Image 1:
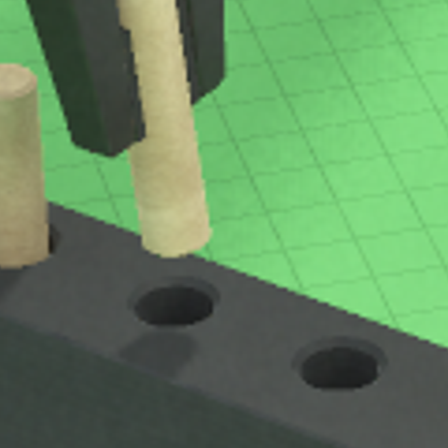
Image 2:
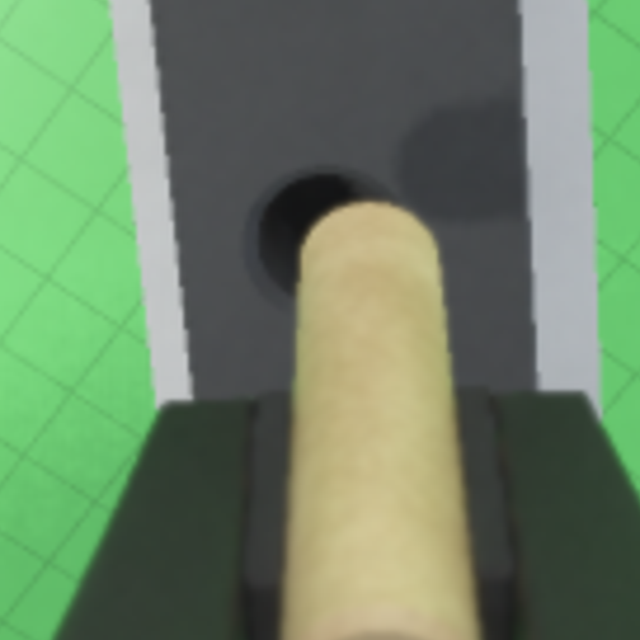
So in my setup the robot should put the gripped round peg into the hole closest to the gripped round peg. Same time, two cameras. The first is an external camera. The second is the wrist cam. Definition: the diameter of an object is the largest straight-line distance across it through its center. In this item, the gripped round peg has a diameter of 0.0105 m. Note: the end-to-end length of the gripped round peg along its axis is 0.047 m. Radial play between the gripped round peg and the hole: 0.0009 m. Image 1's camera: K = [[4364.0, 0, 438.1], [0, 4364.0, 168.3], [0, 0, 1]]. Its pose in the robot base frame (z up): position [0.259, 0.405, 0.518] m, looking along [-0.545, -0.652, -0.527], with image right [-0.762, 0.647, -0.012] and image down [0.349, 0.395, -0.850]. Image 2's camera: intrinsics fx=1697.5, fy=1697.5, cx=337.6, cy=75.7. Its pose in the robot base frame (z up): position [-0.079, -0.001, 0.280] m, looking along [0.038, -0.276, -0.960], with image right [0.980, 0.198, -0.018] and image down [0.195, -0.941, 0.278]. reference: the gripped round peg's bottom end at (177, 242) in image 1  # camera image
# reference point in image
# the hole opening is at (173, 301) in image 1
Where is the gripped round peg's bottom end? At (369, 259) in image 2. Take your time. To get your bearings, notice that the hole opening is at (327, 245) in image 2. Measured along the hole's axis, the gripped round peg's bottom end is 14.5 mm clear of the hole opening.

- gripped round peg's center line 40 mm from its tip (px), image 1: (140, 8)
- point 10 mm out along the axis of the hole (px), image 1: (171, 247)
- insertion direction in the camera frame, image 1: [0.01, 0.85, 0.53]
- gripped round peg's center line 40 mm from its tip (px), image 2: (379, 611)
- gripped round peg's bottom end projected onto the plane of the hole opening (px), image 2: (369, 194)
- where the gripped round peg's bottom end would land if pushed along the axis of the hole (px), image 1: (181, 321)
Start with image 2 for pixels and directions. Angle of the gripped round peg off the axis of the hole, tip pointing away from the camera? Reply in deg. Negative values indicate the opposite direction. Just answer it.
-6
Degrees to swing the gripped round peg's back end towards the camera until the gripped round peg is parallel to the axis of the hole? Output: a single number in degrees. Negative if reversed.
+6
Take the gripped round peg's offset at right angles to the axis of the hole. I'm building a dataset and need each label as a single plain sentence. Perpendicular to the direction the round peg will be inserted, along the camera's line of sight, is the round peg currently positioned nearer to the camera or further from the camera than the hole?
It is positioned nearer to the camera.
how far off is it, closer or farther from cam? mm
closer, 4.8 mm
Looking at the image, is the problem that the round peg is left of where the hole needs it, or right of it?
It's right of it.
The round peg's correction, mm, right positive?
-3.4 mm
